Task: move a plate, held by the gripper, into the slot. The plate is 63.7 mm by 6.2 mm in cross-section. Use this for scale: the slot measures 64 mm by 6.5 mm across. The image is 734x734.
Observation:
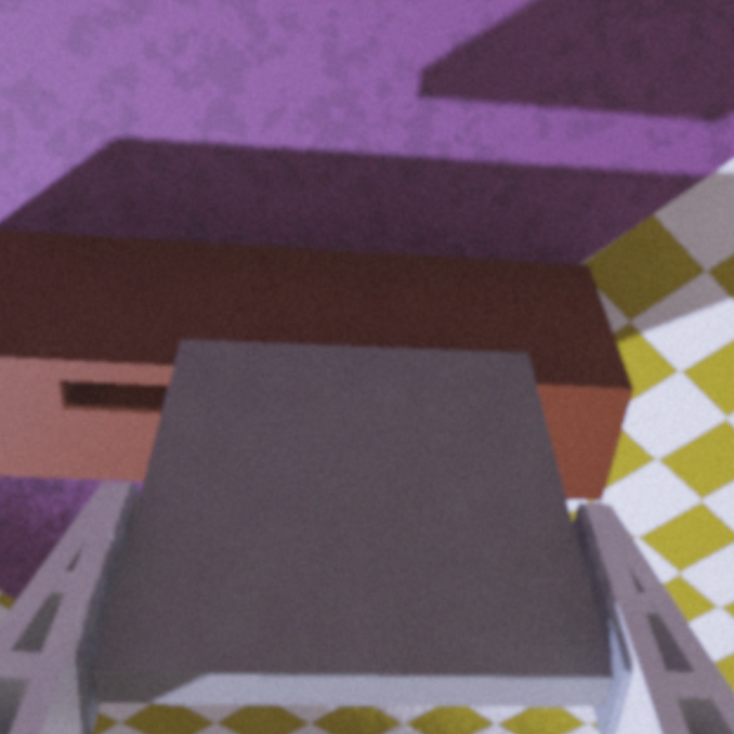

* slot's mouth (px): [225, 402]
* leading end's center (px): [356, 359]
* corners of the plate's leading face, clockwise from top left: [180, 338], [528, 352], [522, 378], [181, 365]
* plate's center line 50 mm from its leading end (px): [357, 605]
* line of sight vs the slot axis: 44.7°
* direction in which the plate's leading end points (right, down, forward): [-0.04, -0.46, 0.89]
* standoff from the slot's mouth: 7.8 mm
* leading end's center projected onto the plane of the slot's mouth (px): [356, 331]
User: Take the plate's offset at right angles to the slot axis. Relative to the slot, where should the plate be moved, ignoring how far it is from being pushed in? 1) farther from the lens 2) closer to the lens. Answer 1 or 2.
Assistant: 1
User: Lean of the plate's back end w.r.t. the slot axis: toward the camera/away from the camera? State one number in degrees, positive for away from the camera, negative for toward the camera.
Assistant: -1.1
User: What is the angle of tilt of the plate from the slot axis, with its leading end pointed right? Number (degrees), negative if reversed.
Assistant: -1.1
